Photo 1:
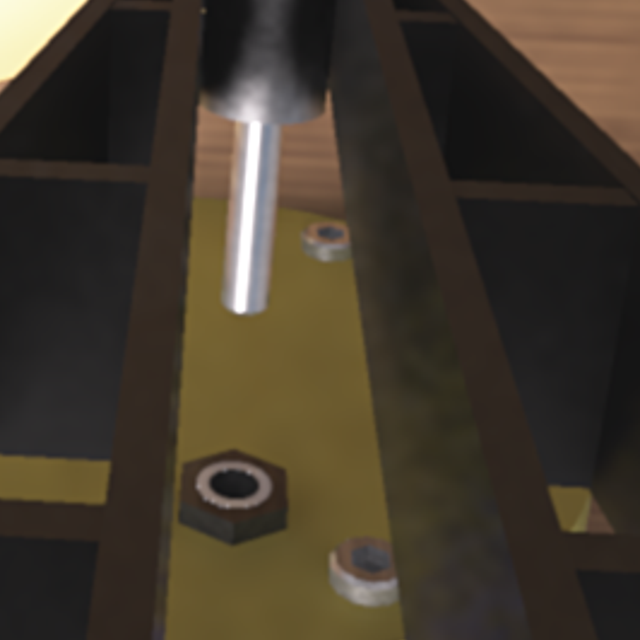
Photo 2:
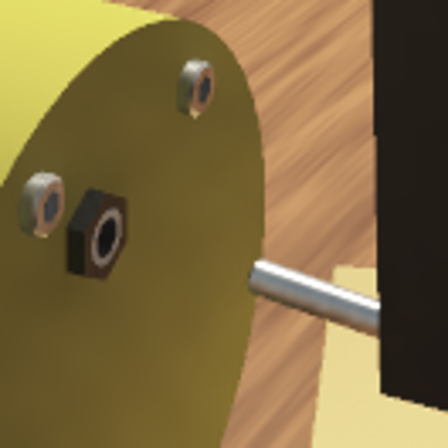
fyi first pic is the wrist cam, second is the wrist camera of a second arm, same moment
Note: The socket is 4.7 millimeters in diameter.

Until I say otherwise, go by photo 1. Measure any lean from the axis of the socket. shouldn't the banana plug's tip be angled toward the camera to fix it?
no

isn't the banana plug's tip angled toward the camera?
yes
